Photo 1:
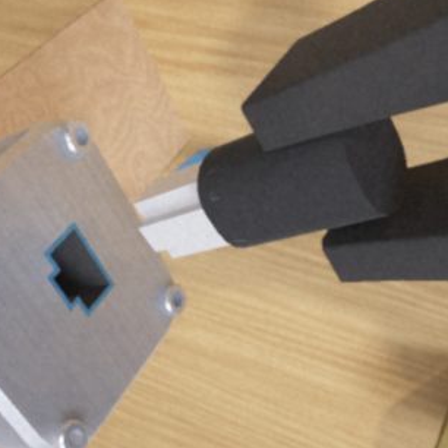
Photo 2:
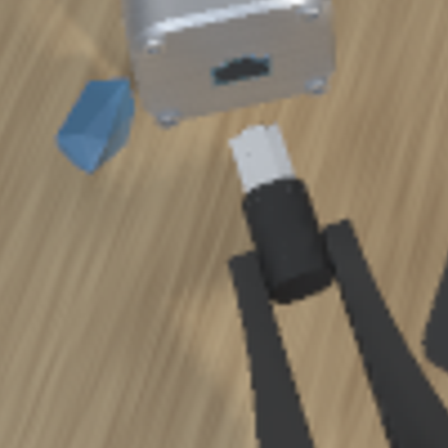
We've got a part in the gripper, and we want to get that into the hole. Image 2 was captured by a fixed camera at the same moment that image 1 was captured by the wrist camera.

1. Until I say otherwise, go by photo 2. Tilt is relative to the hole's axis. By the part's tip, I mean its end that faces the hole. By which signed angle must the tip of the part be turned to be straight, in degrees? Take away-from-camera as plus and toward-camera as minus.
-2°
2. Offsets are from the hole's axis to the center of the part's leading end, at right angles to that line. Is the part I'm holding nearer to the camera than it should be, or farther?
It's farther than it should be.
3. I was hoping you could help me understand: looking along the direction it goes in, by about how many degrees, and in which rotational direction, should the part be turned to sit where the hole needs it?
3° clockwise
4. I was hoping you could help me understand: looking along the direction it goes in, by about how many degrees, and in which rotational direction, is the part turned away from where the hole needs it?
3° counterclockwise
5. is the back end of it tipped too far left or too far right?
right
